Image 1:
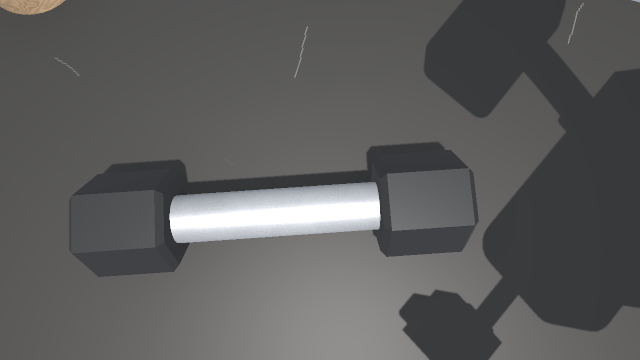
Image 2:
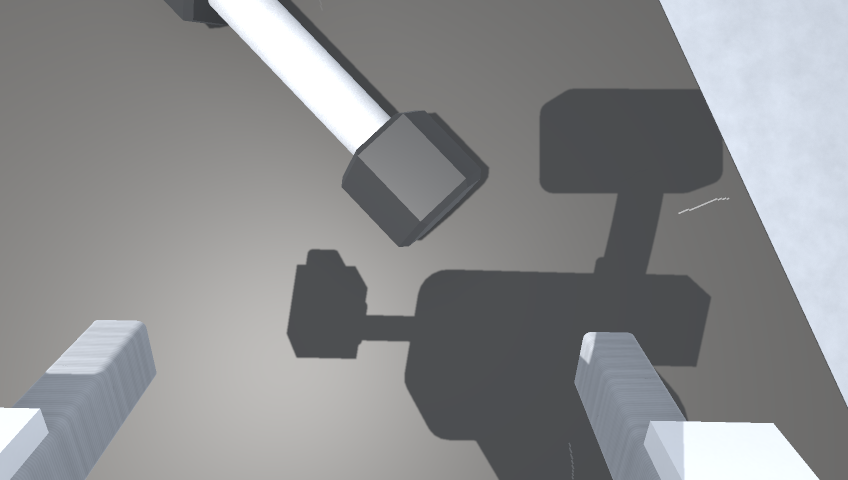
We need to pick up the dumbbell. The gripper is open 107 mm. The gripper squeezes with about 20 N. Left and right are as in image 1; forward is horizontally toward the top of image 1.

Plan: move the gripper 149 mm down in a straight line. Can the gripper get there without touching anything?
No.
